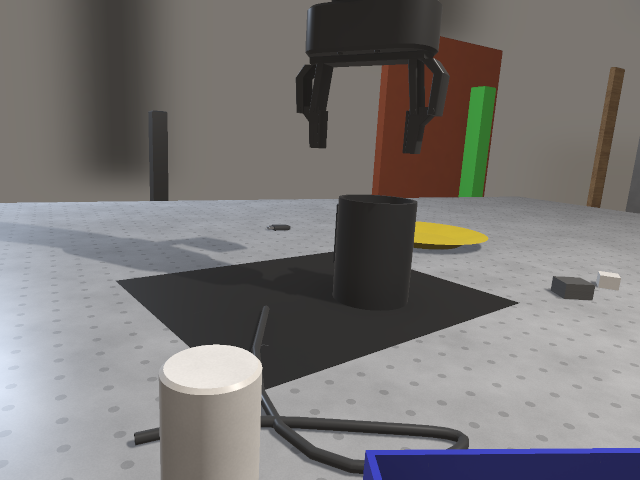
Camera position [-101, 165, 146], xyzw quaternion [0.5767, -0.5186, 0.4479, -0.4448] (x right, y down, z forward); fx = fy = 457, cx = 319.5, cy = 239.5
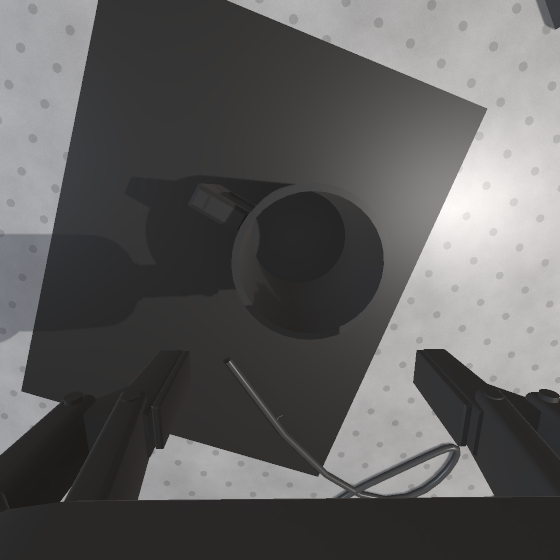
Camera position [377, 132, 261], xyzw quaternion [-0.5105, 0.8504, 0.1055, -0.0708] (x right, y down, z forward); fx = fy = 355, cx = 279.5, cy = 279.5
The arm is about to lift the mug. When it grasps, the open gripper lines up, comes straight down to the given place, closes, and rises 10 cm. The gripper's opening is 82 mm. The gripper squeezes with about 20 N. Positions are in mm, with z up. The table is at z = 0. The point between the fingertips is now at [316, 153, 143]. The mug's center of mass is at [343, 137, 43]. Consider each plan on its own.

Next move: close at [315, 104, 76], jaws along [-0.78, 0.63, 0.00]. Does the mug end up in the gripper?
No.

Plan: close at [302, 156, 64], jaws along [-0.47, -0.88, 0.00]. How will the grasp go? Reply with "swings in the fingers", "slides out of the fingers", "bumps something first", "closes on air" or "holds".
slides out of the fingers

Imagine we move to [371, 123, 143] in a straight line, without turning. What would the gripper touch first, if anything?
Nothing
